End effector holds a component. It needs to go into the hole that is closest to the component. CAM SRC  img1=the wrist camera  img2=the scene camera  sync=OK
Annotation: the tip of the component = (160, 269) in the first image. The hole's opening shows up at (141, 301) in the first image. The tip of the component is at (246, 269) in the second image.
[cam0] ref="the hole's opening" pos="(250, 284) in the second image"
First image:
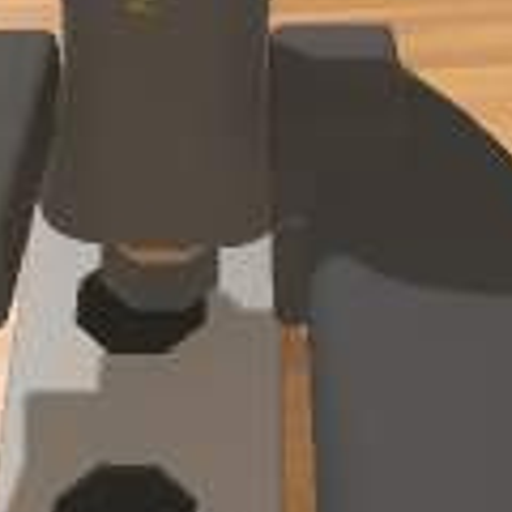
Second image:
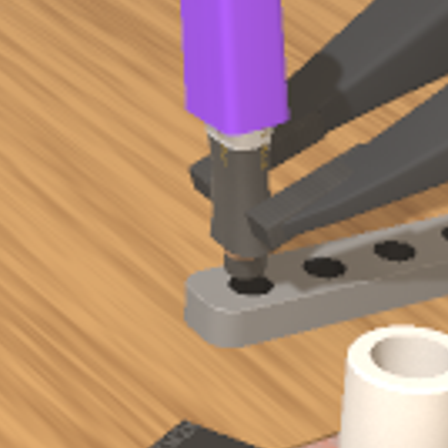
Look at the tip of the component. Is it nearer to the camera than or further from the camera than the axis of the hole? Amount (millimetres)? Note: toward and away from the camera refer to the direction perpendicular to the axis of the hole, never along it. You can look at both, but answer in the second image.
1.3 mm further
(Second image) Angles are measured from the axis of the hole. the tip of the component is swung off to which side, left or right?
right
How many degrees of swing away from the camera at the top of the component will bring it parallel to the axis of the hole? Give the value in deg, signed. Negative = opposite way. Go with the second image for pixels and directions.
0
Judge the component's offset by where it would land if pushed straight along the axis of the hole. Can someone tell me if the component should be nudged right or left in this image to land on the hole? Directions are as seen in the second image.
It should be nudged right.
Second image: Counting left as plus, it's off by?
1.4 mm
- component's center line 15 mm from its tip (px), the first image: (163, 132)
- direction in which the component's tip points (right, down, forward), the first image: [-0.03, 0.86, 0.51]
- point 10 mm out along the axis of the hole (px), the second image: (253, 249)
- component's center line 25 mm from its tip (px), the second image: (241, 179)
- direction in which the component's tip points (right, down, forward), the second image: [0.01, 0.86, 0.51]
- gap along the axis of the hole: 3.5 mm
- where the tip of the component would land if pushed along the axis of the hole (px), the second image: (245, 281)
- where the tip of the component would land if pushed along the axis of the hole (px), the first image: (162, 297)
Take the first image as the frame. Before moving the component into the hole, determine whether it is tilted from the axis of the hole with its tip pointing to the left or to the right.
left
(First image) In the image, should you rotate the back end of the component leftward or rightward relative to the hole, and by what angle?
Leftward, 4°
